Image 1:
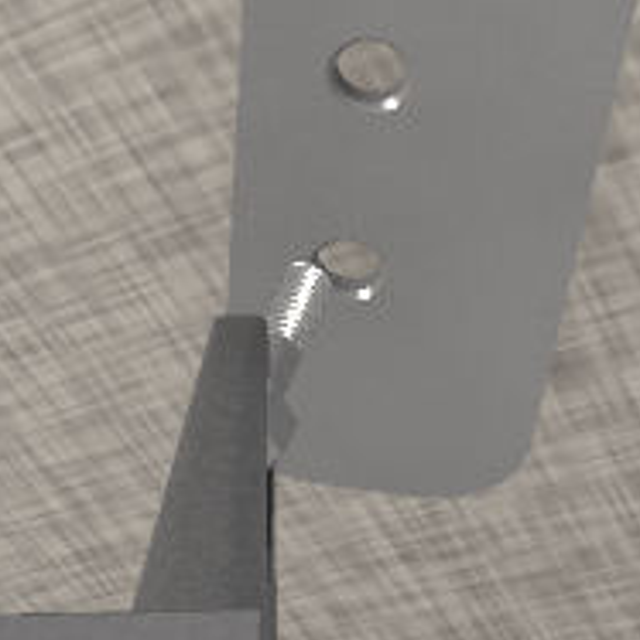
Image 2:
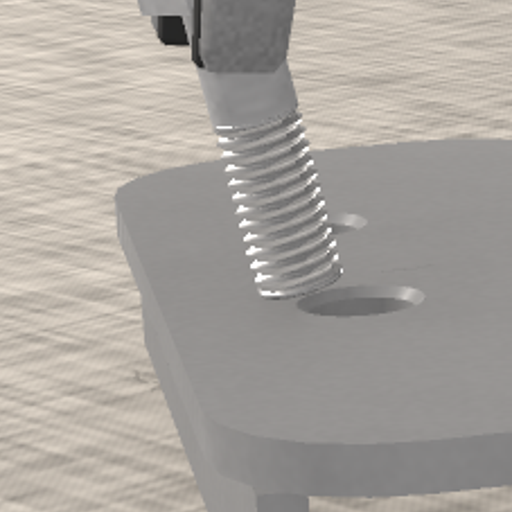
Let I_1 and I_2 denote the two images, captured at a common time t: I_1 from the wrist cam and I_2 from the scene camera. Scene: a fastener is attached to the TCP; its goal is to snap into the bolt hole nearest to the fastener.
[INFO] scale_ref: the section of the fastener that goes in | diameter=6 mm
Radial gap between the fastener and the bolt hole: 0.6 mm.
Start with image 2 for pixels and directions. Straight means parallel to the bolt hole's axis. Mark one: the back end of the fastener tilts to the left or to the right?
left

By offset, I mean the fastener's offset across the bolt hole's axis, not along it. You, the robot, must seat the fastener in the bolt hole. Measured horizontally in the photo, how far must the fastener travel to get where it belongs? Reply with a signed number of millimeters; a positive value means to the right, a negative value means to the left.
+3.9 mm

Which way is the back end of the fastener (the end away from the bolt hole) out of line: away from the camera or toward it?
Toward it

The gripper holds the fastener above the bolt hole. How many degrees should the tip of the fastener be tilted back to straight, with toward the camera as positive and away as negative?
+3°

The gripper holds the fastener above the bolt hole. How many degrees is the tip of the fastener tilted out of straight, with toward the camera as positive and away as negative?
-3°

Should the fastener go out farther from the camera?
Yes

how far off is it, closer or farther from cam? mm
closer, 1.4 mm
